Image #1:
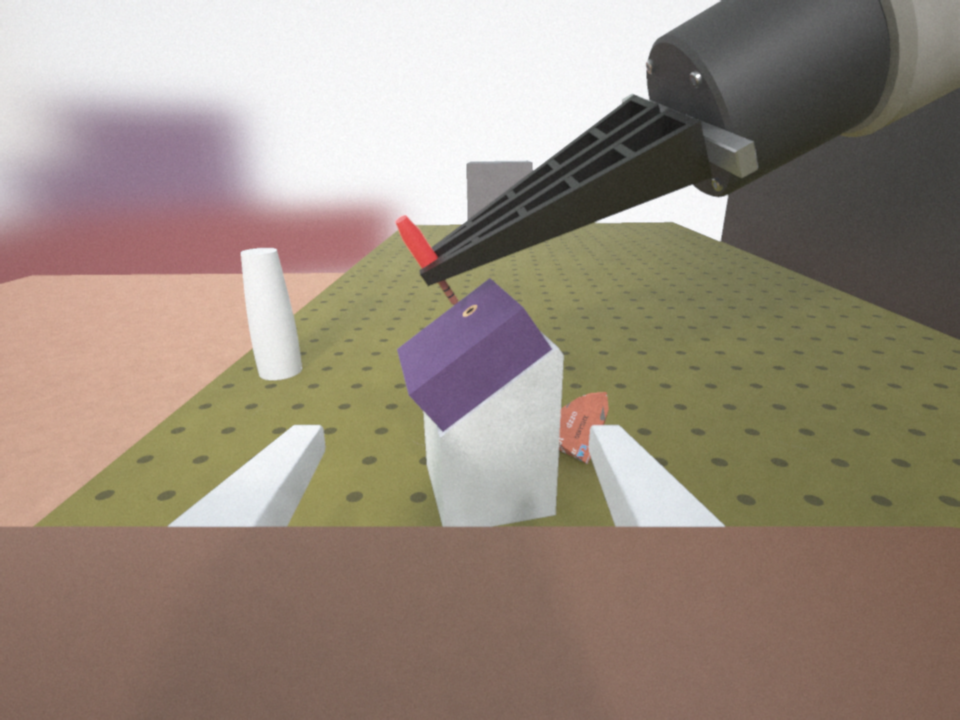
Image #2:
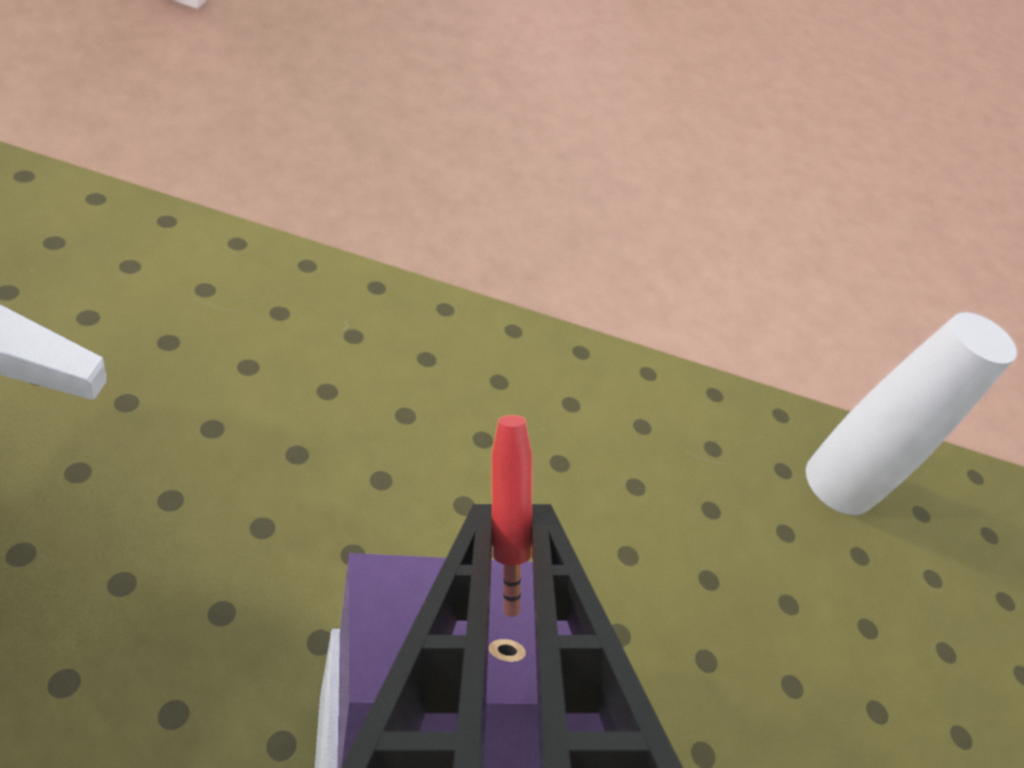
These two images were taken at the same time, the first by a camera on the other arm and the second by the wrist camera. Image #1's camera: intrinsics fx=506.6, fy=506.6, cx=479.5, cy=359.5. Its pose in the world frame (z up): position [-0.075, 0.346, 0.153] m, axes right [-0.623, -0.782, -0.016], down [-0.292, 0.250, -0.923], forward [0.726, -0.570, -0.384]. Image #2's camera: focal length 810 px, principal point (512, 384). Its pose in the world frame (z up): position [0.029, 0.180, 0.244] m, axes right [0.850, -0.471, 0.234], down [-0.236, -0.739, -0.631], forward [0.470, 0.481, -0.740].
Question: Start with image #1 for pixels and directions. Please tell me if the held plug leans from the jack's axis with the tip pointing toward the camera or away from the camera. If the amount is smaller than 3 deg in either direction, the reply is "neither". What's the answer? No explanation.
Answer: away
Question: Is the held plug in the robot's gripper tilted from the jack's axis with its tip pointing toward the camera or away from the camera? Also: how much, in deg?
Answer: 9.8 deg away
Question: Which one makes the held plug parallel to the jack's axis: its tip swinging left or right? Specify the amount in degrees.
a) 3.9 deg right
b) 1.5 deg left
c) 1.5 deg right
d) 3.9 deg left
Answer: a
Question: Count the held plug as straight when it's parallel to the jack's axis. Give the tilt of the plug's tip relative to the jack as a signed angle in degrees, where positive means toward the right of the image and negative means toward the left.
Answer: -3.9°
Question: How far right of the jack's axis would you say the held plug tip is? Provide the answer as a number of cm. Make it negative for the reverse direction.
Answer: -0.29
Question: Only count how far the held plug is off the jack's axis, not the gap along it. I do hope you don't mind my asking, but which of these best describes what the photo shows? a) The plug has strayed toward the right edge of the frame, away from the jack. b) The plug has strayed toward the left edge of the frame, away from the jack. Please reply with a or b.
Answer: b
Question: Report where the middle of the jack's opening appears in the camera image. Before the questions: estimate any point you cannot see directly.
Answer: (470, 310)
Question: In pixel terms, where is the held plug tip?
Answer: (455, 302)
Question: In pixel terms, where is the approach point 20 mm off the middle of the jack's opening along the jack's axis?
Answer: (442, 274)
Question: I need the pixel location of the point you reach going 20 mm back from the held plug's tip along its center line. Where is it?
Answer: (431, 266)
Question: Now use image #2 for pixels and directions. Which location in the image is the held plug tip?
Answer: (512, 613)
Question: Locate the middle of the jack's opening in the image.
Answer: (507, 650)
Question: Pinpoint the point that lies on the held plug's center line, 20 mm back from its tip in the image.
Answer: (512, 528)
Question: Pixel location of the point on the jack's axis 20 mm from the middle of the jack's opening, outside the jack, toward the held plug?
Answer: (522, 561)
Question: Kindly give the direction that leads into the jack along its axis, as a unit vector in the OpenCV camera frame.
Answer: [-0.15, 0.95, 0.26]
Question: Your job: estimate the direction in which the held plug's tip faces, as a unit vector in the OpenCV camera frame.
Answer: [0.00, 0.93, 0.36]
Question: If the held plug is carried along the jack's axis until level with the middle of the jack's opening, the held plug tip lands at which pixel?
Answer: (507, 642)
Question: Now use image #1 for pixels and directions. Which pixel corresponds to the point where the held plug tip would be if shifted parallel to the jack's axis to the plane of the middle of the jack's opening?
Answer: (464, 314)
